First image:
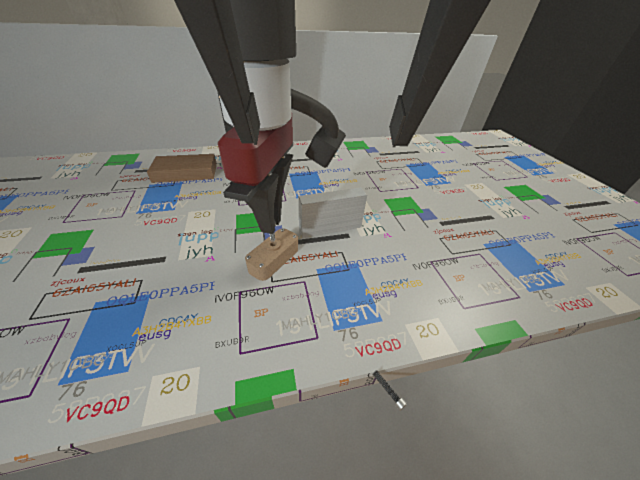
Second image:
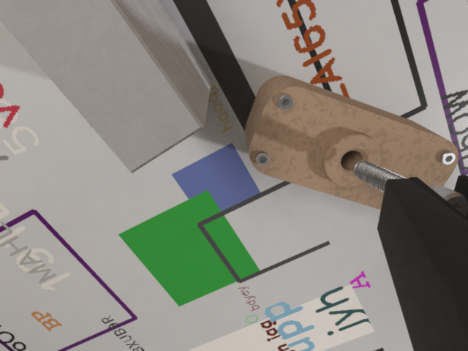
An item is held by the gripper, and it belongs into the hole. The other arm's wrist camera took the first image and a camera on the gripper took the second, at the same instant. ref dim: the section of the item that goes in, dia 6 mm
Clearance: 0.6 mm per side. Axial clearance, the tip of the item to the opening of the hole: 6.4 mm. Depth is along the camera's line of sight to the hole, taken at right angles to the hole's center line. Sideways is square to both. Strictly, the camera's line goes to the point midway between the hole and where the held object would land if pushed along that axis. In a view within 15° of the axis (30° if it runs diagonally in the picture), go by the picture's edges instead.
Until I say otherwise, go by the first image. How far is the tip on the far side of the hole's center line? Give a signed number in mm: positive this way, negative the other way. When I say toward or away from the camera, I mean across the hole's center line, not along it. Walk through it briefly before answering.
The first image: tip at (272,239), hole at (273,243)
The second image: tip at (361,169), hole at (353,162)
Let g be the gap along the axis, d the offset away from the first image's camera, and s the offset to the right in the first image
s ≈ 0.3 mm
In the first image it looks 4.3 mm out along the axis: 0.73 g + 0.69 d = 4.3
In the second image it looks 0.5 mm across the axis (right is positive): -0.95 d + 0.3 s = 0.5
Solving: g = 6.3 mm, d = -0.4 mm
=> -0.4
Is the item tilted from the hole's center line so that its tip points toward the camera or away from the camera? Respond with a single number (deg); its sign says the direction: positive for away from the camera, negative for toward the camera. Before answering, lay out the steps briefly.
If it were straight, the item would be seen about 47° from end-on
It's seen about 34° from end-on
Its back end leans 47 - 34 = 13° toward the camera, so its tip points away from the camera
=> 13
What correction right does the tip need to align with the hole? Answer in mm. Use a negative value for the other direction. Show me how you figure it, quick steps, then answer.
Tip at (272,239), hole at (273,243)
Gap along the axis ≈ 6.4 mm
Pushed straight in, it lands at (273,243)
Its miss has a component of 0.2 px right
Scale that way ≈ 0.85 px/mm
Offset = 0.2 / 0.85 = 0.2 mm
=> -0.2
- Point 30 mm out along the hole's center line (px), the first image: (270,223)
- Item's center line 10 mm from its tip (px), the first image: (272,234)
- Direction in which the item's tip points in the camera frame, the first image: [-0.10, 0.56, 0.83]
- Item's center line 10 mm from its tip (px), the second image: (382,179)
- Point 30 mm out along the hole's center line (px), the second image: (397,210)
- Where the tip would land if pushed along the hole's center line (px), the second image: (354,161)
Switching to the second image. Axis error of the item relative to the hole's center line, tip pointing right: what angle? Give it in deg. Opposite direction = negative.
-13
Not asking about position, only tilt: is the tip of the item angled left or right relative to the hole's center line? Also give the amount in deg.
Left, 13 deg
